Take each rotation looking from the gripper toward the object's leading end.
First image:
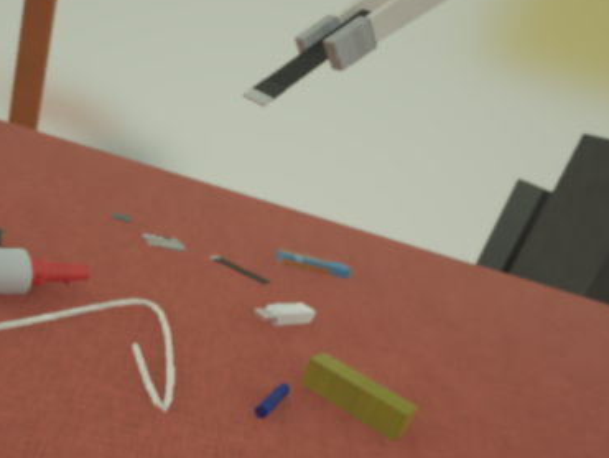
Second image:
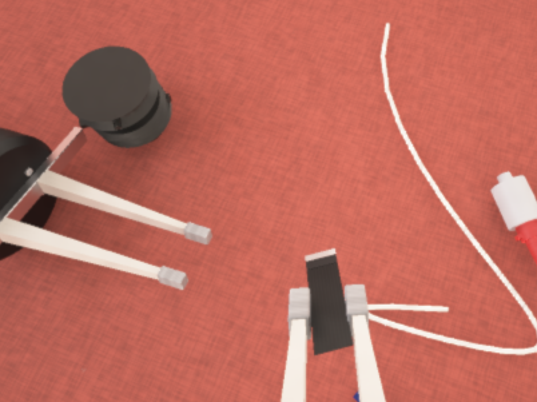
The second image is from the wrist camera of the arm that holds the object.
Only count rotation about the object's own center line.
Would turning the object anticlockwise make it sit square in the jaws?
No

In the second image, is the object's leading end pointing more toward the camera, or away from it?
Away

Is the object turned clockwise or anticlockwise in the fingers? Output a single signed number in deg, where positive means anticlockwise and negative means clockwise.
11.0
